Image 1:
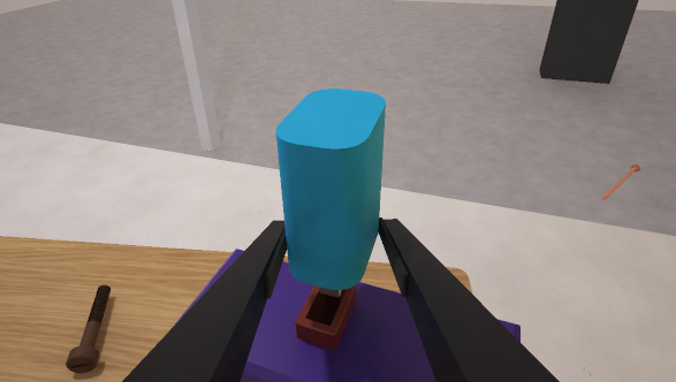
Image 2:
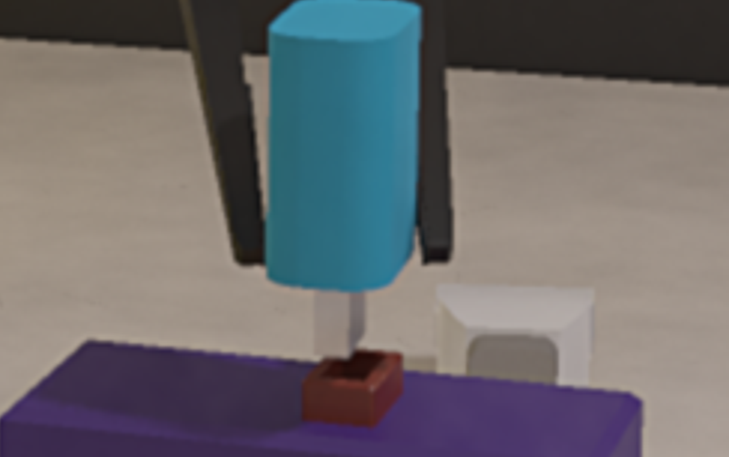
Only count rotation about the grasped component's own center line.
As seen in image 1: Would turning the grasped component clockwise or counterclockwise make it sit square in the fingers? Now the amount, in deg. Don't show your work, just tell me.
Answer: 18° counterclockwise
